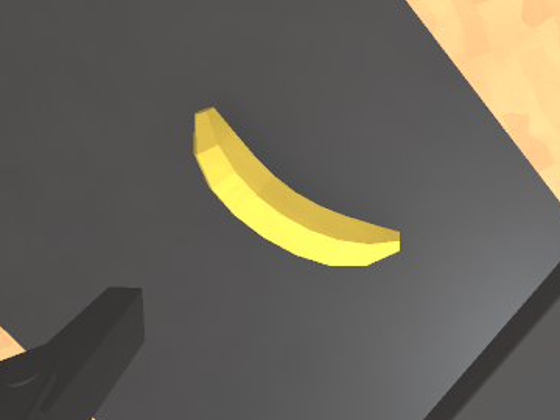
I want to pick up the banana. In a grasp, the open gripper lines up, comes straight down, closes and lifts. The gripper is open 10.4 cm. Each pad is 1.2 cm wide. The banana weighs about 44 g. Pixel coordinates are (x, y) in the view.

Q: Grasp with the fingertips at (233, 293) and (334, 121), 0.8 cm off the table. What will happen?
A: It's held firmly, and lifts cleanly.
